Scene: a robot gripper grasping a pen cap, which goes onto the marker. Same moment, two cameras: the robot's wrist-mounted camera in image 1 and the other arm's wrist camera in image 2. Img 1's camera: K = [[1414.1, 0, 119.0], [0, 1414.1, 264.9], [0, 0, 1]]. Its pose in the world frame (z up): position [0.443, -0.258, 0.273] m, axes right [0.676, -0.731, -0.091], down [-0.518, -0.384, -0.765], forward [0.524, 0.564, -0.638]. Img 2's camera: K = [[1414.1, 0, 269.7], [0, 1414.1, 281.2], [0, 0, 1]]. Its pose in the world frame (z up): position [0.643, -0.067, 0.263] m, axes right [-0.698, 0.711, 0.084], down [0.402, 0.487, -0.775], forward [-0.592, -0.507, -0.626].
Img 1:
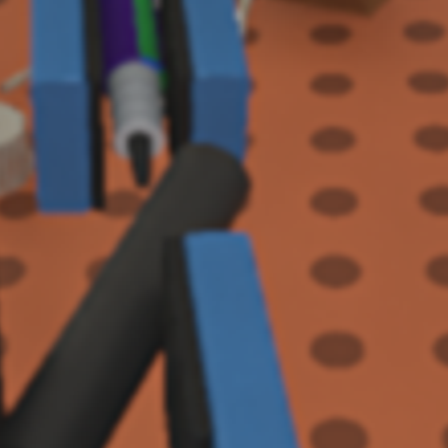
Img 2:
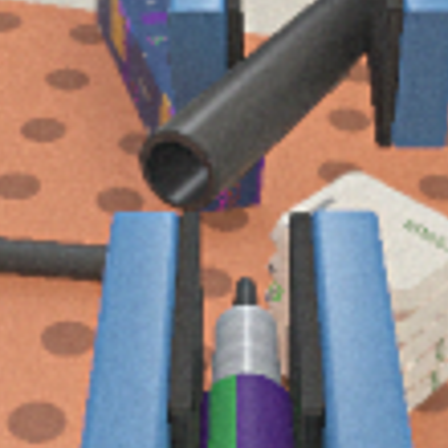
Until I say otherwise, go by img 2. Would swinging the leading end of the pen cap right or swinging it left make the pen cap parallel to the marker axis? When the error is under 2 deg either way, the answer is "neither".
right
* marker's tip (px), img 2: (245, 284)
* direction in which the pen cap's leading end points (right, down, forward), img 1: [0.41, -0.65, 0.64]
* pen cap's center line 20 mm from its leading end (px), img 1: (147, 282)
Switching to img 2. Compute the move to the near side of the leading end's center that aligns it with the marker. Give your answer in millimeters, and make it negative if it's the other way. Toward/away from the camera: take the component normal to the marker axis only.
-8.9
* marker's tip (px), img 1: (143, 183)
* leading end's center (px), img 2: (177, 172)
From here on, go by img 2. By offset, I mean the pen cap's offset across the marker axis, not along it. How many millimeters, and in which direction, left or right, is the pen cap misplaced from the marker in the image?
8.3 mm, left
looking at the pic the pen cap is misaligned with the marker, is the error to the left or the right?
to the left
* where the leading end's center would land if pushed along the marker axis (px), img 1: (204, 125)
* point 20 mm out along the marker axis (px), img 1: (152, 289)
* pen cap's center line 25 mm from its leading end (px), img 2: (271, 88)
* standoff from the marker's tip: 9.8 mm
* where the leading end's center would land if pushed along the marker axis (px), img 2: (173, 217)
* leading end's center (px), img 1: (212, 175)
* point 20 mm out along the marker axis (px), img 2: (245, 194)
